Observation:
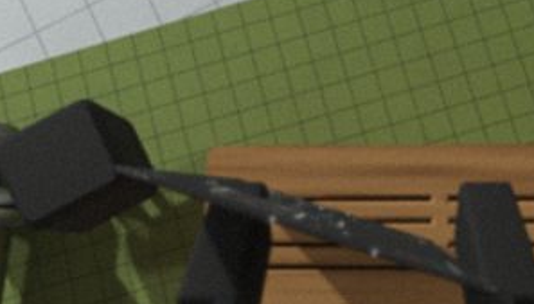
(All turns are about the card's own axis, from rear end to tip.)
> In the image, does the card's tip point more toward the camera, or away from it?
away
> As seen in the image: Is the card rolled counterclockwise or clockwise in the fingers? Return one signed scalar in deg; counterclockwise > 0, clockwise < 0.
-18
